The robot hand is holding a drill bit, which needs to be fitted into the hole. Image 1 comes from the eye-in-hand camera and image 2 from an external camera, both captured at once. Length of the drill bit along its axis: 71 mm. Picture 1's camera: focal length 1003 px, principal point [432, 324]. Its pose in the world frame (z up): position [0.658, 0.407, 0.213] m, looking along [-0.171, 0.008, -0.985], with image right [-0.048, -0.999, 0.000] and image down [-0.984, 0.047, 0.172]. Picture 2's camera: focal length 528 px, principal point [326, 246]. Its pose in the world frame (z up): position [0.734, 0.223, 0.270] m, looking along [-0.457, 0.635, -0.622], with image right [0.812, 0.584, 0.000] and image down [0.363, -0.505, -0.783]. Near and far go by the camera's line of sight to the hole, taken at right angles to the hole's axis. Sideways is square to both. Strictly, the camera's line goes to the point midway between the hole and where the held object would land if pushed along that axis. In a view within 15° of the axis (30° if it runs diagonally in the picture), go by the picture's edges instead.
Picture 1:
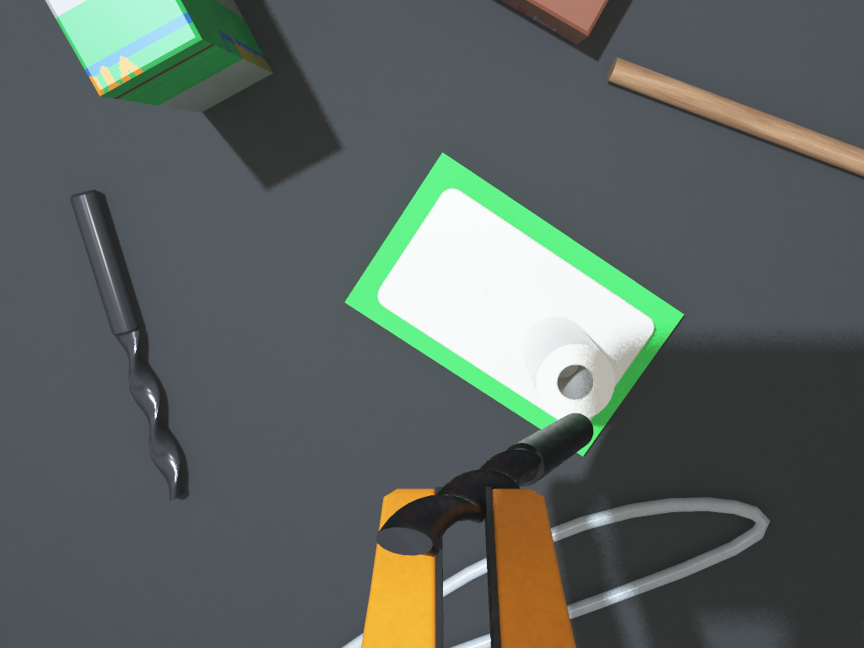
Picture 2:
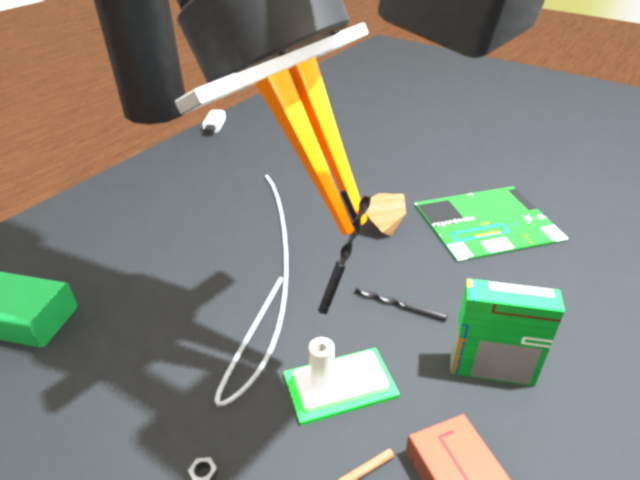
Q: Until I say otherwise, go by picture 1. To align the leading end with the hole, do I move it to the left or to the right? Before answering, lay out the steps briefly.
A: Leading end at [576, 430], hole at [575, 382]
Gap along the axis ≈ 24.4 mm
Pushed straight in, it lands at [557, 392]
Its miss has a component of 20.8 px to the left
Scale that way ≈ 5.6 px/mm
Offset = 20.8 / 5.6 = 3.7 mm
Answer: Right

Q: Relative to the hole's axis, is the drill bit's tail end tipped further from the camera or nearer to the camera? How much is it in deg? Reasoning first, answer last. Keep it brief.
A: Leading end at [576, 430]
50 mm back along its center line: [478, 493]
If it were straight, that would be at [643, 559]
The difference has a component of 124.0 px nearer to the camera
At about 8.87 px/mm, that's 124.0 / 8.87 = 14.0 mm
Its tail end leans asin(14.0 / 50) = 16° that way, so its leading end points further from the camera
Answer: 16 degrees nearer

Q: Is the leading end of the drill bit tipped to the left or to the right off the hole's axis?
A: Right

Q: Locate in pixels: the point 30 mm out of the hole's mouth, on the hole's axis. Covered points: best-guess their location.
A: [603, 428]

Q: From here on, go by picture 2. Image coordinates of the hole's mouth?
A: [321, 347]

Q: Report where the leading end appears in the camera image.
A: [322, 312]

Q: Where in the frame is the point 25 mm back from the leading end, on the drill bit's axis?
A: [337, 274]

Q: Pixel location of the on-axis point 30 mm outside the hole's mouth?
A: [321, 309]

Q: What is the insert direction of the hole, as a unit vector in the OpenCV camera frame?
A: [0.00, 0.78, 0.62]

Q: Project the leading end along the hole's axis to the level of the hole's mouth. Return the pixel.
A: [322, 342]

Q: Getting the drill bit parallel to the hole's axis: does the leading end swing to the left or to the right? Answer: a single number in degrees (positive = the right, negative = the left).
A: 18

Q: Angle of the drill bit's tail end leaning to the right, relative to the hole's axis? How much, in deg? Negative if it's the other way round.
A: 18
